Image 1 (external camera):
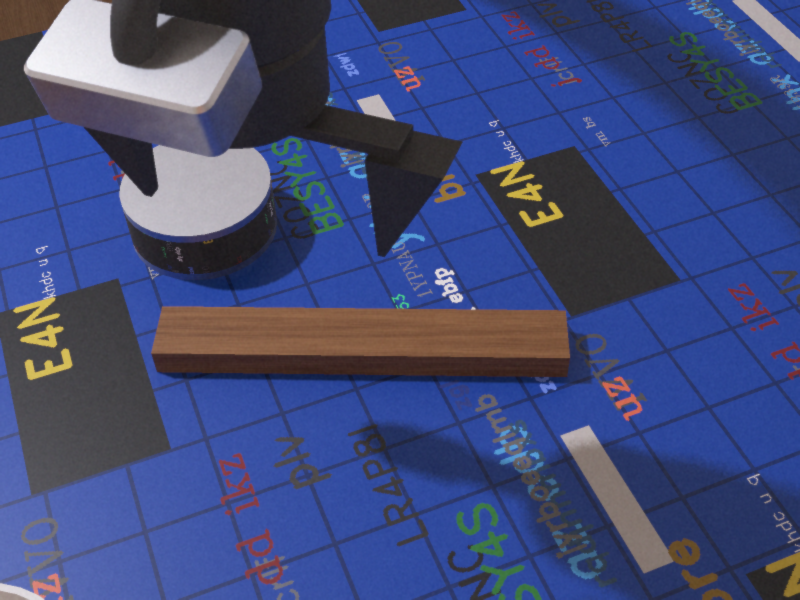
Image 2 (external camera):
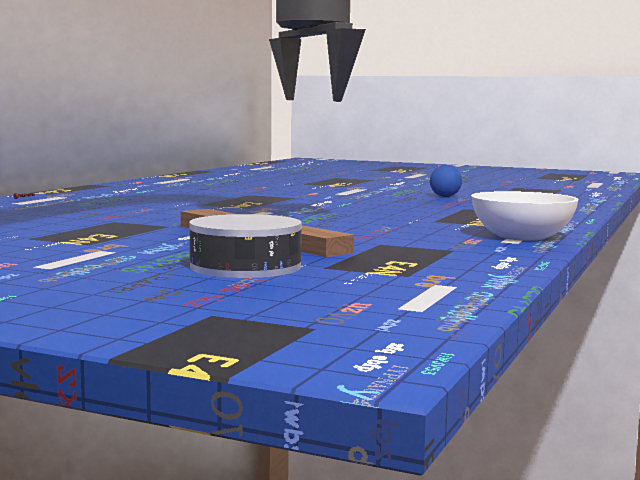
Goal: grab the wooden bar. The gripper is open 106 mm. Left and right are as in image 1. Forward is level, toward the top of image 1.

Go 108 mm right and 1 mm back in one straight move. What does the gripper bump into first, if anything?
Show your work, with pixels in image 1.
Path of the gripper's tip: [264, 221] to [520, 218]
Height above the table: 126 mm to 126 mm
Nothing is in the way.
Answer: Nothing
